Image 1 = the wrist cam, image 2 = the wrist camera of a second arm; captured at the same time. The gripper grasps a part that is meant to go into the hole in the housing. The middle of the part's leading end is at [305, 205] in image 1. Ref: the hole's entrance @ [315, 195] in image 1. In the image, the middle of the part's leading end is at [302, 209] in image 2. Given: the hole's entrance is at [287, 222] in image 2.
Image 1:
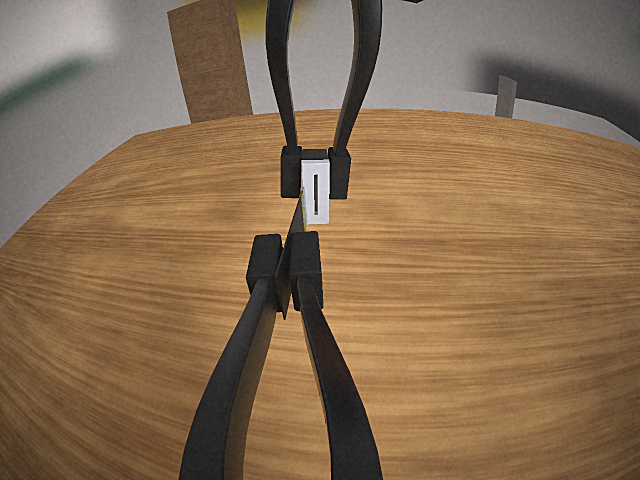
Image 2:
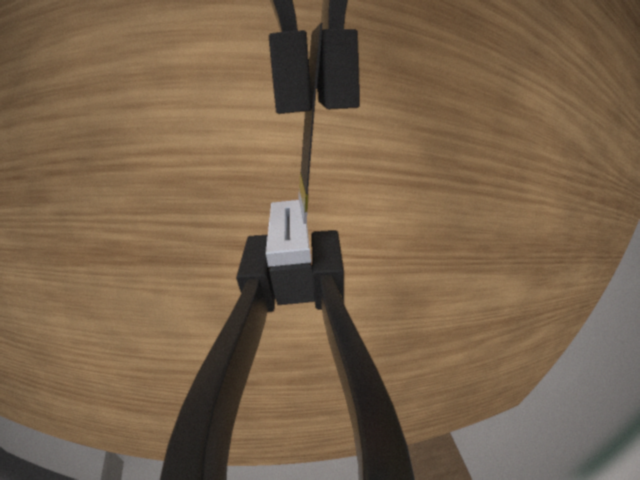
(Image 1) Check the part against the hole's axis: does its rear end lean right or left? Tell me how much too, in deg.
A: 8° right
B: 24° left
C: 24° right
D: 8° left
D
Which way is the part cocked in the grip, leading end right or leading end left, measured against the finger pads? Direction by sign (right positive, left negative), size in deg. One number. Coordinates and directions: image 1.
8
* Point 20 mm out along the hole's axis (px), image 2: [280, 165]
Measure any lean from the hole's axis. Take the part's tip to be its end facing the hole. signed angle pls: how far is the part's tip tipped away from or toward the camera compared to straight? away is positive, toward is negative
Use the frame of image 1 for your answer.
-2°
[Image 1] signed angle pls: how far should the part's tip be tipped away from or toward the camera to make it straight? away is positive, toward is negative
+2°
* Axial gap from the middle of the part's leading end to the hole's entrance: 1.9 mm
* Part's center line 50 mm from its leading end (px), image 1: [285, 280]
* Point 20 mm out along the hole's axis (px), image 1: [317, 217]
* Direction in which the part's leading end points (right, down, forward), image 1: [0.09, -0.60, 0.80]
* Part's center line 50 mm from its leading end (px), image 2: [313, 57]
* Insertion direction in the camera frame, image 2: [0.06, 0.83, 0.56]
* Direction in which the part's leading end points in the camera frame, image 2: [-0.09, 0.85, 0.52]
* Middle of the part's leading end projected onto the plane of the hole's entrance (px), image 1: [305, 204]
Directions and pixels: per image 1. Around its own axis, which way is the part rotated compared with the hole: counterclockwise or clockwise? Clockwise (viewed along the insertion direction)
Counterclockwise
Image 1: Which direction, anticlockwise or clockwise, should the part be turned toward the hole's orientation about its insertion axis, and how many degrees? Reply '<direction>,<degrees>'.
clockwise,3
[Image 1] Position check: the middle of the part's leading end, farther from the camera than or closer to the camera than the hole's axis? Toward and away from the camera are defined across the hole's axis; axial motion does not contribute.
Farther
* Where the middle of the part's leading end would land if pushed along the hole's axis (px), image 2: [302, 214]
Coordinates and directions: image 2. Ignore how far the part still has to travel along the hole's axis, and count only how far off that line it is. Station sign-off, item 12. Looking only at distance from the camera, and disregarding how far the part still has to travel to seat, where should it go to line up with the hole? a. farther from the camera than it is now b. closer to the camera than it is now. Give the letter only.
b
